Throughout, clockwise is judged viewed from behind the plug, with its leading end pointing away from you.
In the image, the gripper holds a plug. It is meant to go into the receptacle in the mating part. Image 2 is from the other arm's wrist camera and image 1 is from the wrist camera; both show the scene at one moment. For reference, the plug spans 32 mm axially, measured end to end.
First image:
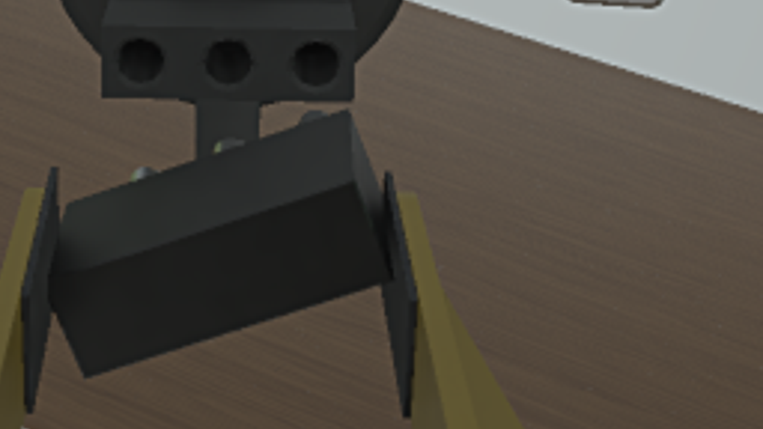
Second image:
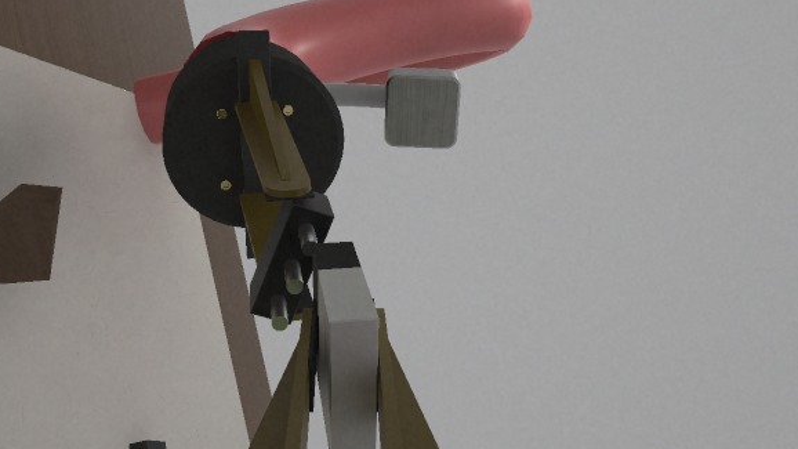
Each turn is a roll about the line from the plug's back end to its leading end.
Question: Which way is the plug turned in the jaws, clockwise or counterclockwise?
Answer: counterclockwise
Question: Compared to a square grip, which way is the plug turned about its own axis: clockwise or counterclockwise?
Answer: counterclockwise
